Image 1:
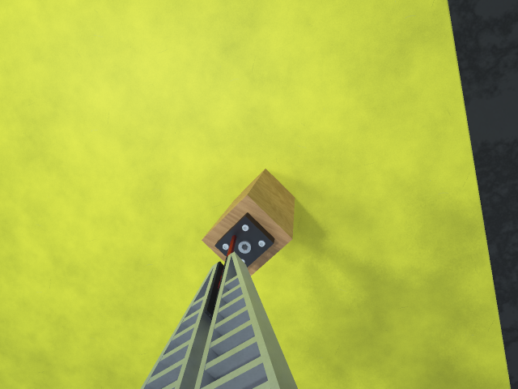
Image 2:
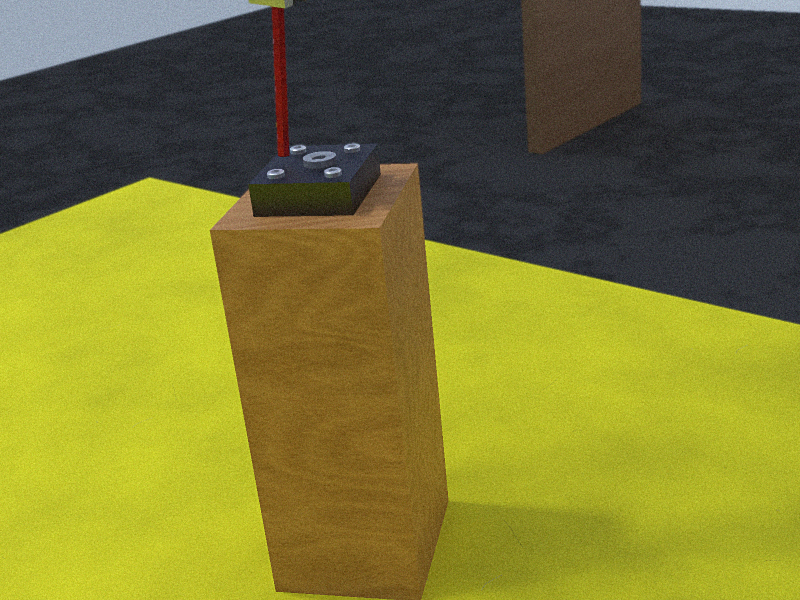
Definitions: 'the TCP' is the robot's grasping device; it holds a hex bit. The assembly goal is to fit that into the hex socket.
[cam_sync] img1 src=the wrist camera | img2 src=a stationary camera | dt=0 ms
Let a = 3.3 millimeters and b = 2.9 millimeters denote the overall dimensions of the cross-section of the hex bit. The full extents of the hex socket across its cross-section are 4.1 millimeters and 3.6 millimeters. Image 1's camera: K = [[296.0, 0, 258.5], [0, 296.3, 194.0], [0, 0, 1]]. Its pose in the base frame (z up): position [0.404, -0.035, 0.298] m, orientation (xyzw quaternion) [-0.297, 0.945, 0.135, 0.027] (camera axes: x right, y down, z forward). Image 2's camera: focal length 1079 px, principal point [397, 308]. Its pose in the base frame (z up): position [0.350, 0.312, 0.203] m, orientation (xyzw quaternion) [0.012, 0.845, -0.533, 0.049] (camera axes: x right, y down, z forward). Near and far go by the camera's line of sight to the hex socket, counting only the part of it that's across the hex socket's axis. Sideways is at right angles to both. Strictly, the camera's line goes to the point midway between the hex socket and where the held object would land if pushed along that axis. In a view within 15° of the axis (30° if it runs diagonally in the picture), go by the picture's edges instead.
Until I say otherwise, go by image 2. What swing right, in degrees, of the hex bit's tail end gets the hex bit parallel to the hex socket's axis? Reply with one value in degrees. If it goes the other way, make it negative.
-6
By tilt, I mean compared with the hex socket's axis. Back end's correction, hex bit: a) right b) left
b
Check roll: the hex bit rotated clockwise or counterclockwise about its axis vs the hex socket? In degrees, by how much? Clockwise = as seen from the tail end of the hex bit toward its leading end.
Unclear from this view: probably between 24 degrees clockwise and 13 degrees counterclockwise. I'd look again from closer, or from another side.
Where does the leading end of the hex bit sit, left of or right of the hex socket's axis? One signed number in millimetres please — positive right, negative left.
-8.9
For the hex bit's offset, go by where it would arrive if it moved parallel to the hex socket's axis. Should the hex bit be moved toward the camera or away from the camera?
toward the camera
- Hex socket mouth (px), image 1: [244, 247]
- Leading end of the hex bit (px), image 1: [234, 237]
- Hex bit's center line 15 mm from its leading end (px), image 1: [231, 246]
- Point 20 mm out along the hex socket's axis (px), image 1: [238, 261]
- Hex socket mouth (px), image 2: [319, 156]
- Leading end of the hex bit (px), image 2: [283, 155]
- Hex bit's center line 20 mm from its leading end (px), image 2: [280, 77]
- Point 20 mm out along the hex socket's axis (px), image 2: [309, 78]
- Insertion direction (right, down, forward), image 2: [0.10, 0.90, 0.43]
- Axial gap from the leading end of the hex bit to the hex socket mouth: 0.3 mm
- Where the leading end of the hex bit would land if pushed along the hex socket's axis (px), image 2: [283, 157]
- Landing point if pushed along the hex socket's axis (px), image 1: [234, 236]
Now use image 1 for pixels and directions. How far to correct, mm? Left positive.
-8.9 mm
